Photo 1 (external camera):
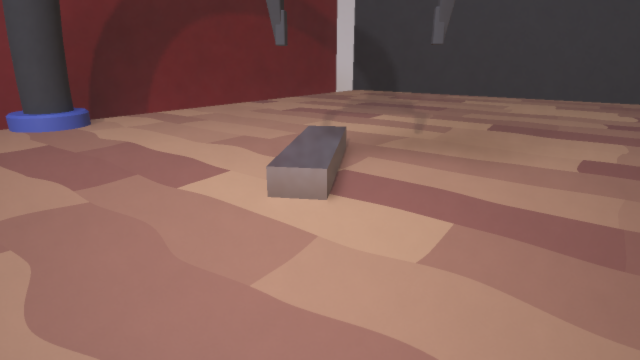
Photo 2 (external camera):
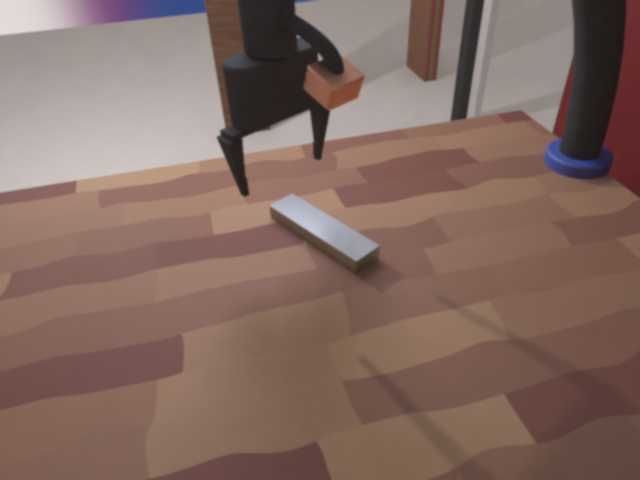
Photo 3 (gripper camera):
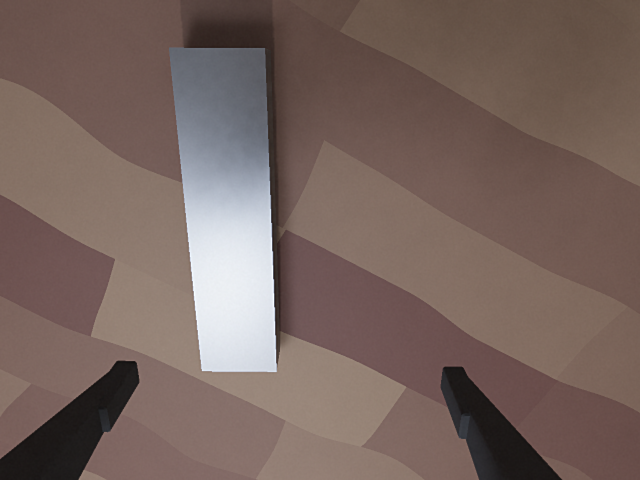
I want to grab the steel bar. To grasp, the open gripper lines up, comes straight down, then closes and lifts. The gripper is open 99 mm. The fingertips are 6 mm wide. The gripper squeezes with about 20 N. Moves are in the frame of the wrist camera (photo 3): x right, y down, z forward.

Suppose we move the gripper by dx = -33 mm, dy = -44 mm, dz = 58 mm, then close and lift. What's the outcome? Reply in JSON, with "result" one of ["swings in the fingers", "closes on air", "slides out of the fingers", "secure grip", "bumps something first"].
{"result": "closes on air"}

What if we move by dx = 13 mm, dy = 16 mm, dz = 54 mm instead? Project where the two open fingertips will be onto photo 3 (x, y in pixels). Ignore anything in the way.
(215, 372) and (437, 376)
